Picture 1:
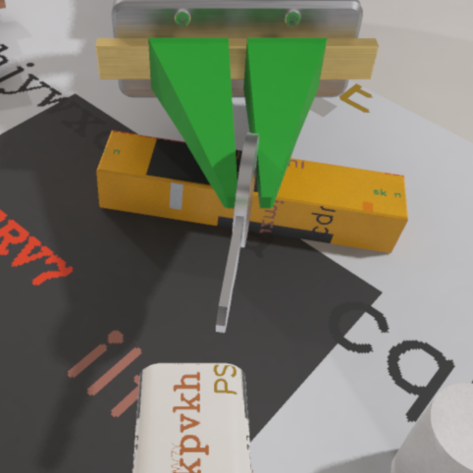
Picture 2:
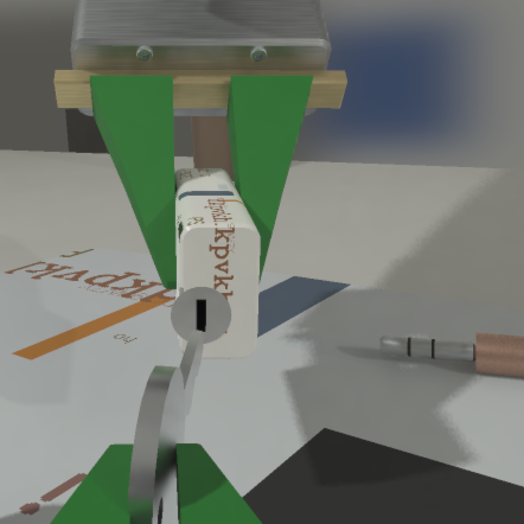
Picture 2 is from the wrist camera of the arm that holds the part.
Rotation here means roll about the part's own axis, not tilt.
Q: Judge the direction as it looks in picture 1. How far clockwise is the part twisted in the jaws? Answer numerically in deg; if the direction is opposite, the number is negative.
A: -0.1
